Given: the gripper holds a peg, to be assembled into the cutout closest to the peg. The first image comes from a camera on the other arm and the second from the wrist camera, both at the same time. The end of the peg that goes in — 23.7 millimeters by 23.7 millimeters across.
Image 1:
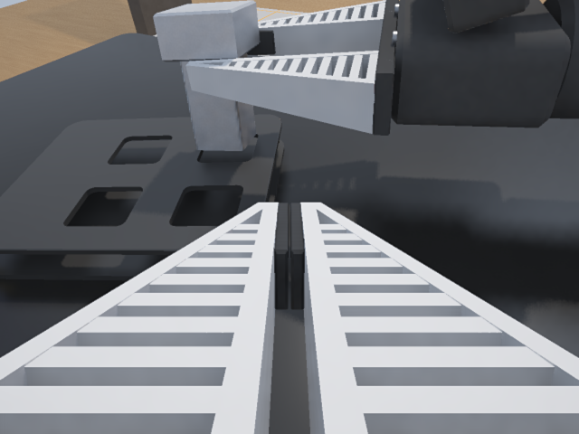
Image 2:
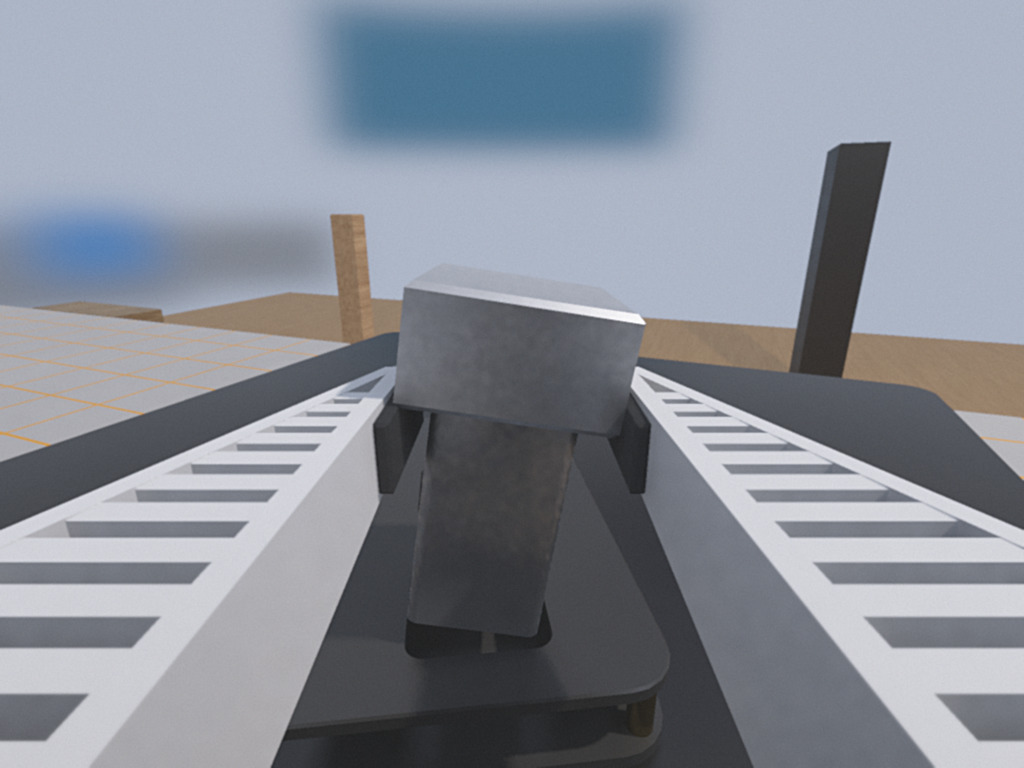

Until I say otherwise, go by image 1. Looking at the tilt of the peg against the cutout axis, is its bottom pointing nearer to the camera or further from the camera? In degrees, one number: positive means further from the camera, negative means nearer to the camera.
-9
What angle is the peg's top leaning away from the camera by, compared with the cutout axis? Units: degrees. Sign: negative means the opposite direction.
+9
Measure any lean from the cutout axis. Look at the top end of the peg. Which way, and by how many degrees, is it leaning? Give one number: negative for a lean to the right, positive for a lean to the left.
-2°
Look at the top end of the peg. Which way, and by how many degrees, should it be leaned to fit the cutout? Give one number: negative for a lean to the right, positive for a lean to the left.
+2°
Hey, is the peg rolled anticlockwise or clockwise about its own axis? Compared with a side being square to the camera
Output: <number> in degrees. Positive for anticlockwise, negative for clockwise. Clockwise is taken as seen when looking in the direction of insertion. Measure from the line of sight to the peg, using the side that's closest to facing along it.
-22
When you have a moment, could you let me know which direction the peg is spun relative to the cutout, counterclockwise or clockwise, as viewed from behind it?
Clockwise
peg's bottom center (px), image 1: (227, 141)
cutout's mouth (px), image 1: (228, 147)
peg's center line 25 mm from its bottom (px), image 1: (219, 89)
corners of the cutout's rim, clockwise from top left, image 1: (208, 134), (259, 132), (251, 161), (195, 162)
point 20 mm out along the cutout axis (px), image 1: (221, 110)
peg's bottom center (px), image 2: (476, 585)
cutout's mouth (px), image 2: (476, 599)
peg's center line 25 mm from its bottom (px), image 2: (494, 473)
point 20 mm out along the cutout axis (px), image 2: (474, 513)
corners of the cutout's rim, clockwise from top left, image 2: (412, 562), (532, 553), (555, 646), (402, 660)
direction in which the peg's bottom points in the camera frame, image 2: [-0.15, 0.94, 0.29]
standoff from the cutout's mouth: 3 mm
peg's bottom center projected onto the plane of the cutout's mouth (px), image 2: (476, 599)
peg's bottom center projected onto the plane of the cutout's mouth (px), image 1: (228, 147)
